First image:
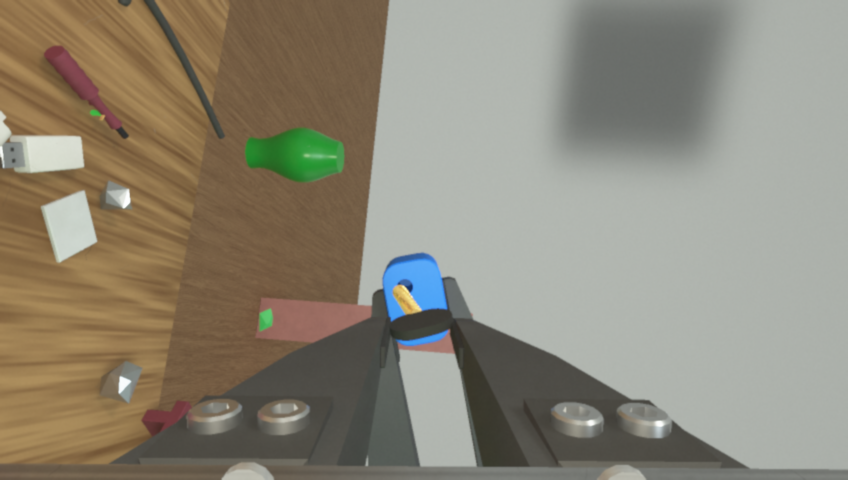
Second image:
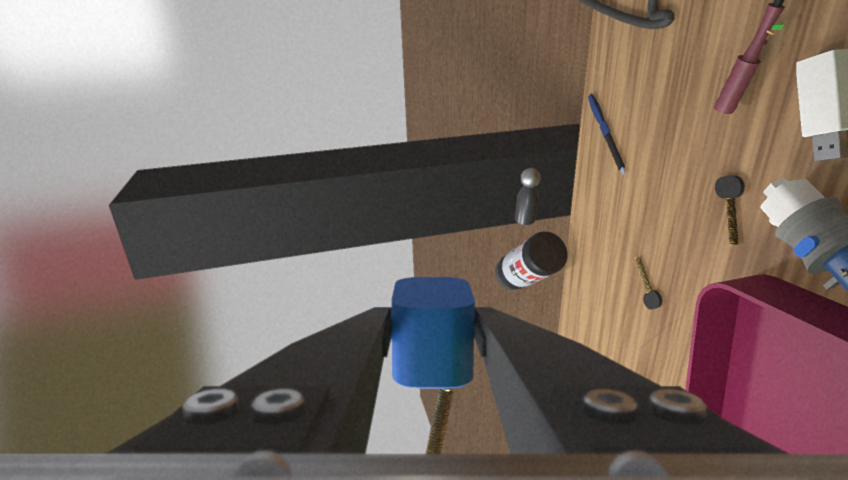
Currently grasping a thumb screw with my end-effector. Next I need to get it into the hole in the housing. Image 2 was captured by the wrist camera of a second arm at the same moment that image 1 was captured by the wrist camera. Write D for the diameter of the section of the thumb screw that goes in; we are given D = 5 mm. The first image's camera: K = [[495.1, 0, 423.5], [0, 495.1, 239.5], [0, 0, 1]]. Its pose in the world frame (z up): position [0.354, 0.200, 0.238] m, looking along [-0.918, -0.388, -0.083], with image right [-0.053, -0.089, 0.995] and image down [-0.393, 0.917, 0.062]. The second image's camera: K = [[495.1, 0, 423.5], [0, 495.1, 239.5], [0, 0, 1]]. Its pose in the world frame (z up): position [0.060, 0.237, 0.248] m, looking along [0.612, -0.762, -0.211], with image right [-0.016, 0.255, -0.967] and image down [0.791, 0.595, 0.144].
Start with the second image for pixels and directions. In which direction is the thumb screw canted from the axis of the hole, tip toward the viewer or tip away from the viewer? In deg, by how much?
Away, 9°
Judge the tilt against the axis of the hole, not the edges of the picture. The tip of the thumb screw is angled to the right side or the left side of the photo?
It is angled to the right side.
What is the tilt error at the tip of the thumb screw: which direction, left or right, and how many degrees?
Right, 11°
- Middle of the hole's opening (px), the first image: (404, 287)
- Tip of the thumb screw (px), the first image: (399, 291)
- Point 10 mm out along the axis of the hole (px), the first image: (404, 292)
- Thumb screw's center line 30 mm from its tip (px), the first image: (418, 319)
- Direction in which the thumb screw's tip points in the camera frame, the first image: [-0.24, -0.18, 0.95]
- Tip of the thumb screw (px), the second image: (447, 386)
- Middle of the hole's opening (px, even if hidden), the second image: (441, 354)
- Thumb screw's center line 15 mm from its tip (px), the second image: (437, 434)
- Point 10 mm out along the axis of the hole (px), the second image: (441, 385)
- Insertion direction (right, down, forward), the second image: [0.00, -0.99, -0.17]
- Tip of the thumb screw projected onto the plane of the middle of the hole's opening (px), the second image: (447, 353)
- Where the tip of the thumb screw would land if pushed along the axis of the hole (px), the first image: (399, 286)
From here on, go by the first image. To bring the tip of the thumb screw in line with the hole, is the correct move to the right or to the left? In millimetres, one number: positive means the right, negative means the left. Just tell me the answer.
1.9
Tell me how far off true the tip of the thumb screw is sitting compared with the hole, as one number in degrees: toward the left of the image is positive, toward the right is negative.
13°
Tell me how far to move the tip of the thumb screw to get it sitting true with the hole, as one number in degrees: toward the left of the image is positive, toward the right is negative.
-13°
